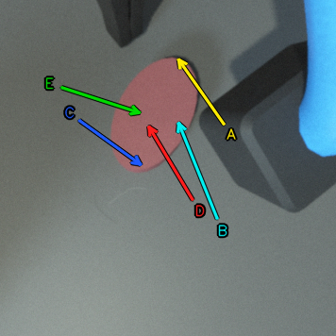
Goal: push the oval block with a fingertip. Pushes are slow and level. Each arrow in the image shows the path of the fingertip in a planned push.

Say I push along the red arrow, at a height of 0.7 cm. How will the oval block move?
It slides, and turns clockwise by about 15° (seen from above).
